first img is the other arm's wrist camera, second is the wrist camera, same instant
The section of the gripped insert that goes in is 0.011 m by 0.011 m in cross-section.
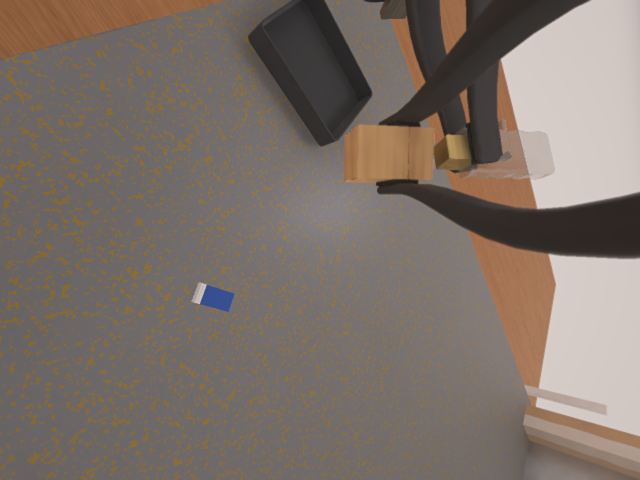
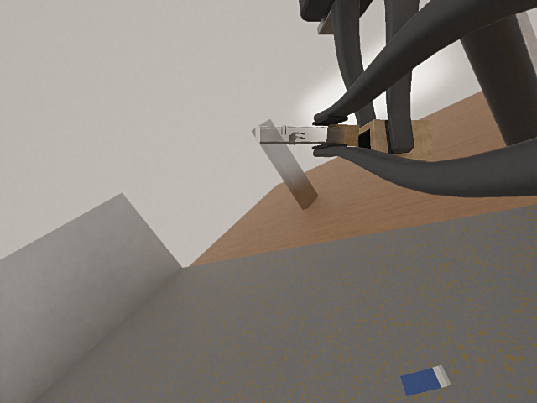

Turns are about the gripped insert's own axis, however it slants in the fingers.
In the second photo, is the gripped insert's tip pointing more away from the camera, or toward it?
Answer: Away
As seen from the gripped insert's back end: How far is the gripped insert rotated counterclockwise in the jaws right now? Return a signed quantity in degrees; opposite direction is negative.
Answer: -10
